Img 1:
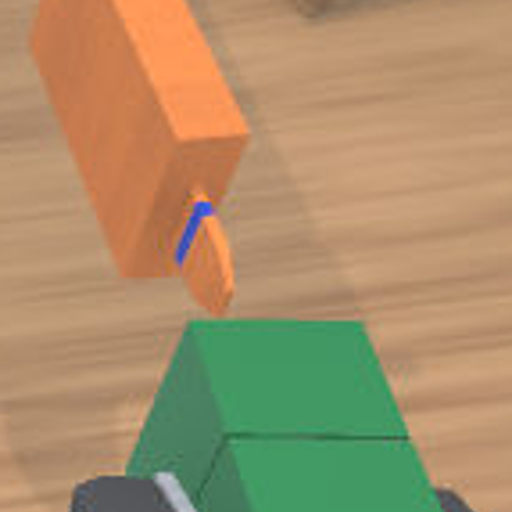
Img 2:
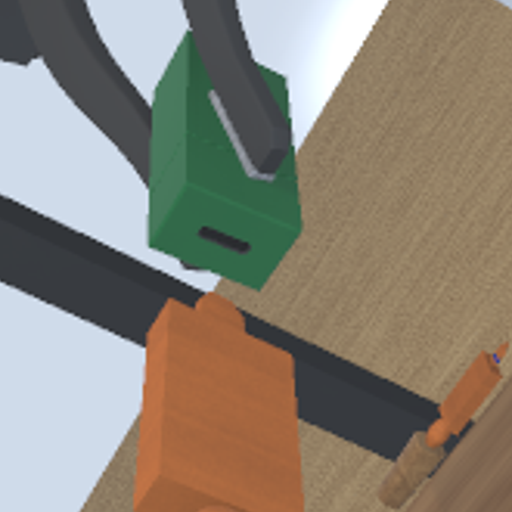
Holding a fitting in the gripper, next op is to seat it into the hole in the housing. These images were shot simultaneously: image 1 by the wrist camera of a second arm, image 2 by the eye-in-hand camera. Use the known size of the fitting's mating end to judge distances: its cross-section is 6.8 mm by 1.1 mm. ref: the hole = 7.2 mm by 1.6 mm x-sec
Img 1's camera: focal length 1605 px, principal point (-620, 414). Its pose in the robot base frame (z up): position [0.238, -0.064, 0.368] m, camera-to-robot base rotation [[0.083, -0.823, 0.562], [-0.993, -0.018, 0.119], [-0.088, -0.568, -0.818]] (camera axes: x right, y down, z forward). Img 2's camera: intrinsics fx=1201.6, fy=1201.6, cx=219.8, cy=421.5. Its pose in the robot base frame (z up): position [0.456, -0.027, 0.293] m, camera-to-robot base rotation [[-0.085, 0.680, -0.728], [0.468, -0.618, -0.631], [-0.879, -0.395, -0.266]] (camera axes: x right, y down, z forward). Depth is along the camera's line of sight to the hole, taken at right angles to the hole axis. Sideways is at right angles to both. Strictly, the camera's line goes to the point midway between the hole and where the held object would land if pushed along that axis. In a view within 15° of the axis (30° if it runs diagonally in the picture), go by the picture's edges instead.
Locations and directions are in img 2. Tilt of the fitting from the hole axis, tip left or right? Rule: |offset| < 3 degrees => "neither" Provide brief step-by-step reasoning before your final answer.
Tip at (220, 297)
30 mm back along its center line: (220, 440)
If it were straight, that would be at (224, 465)
The difference has a component of 3.6 px left
At about 8.69 px/mm, that's 3.6 / 8.69 = 0.4 mm
Its back end leans asin(0.4 / 30) = 1° that way, so its tip points right
=> neither
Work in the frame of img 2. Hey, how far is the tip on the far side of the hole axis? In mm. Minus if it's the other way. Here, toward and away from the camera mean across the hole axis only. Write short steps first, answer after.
Img 2: tip at (220, 297), hole at (224, 240)
Img 1: tip at (225, 304), hole at (234, 395)
Let g be the gap along the axis, d the offset away from img 2's camera, and s the offset to the right in img 2
s ≈ -0.8 mm
In img 2 it looks 7.5 mm out along the axis: 0.61 g + 0.79 d = 7.5
In img 1 it looks 7.5 mm out along the axis: 0.78 g - 0.53 d - 0.34 s = 7.5
Solving: g = 10.3 mm, d = 1.5 mm
=> 1.5
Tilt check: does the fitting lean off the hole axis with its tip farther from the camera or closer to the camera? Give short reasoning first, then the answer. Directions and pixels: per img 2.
Tip at (220, 297)
30 mm back along its center line: (220, 440)
If it were straight, that would be at (224, 465)
The difference has a component of 23.2 px closer to the camera
At about 5.86 px/mm, that's 23.2 / 5.86 = 4.0 mm
Its back end leans asin(4.0 / 30) = 8° that way, so its tip points farther from the camera
=> farther
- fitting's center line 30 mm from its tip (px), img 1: (118, 64)
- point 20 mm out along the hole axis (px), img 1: (177, 225)
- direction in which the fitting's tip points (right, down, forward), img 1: [0.02, 0.80, -0.60]
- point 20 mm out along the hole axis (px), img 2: (227, 337)
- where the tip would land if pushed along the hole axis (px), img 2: (219, 249)
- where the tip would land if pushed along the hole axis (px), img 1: (257, 396)
